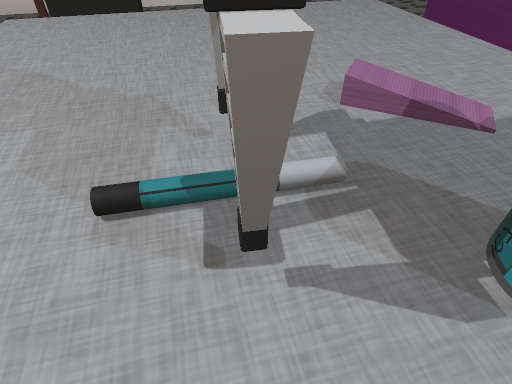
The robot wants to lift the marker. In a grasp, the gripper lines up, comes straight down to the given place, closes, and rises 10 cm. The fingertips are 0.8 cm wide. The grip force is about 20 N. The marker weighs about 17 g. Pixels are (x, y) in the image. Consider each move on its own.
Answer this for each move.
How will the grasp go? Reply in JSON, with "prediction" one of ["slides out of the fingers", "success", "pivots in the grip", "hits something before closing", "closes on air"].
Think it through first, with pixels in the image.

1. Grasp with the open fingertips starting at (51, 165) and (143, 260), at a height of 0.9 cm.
Way in: clear.
The fingers overlap it by 0.7 cm from their tips.
They meet a corner or a slope.
That's too steep for friction to hold.
Answer: {"prediction": "slides out of the fingers"}

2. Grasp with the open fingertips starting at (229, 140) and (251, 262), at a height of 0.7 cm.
Way in: clear.
The fingers overlap it by 0.9 cm from their tips.
Width at the pads: 1.5 cm
Once gripped, the pads press on it head-on.
Weight: about 17 g
Center of mass: (225, 184), 0.7 cm horizontally from the middle of where it's gripped
The pads can hold that.
Answer: {"prediction": "success"}

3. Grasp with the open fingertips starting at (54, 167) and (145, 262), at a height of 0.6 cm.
Way in: clear.
The fingers overlap it by 1.0 cm from their tips.
They meet a corner or a slope.
That's too steep for friction to hold.
Answer: {"prediction": "slides out of the fingers"}

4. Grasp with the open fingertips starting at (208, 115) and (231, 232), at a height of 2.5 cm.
Way in: clear.
Between the pads: nothing. They close 0.9 cm short of it.
Answer: {"prediction": "closes on air"}

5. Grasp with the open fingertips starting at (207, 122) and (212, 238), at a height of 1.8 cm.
Way in: clear.
Between the pads: nothing. They close 0.2 cm short of it.
Answer: {"prediction": "closes on air"}
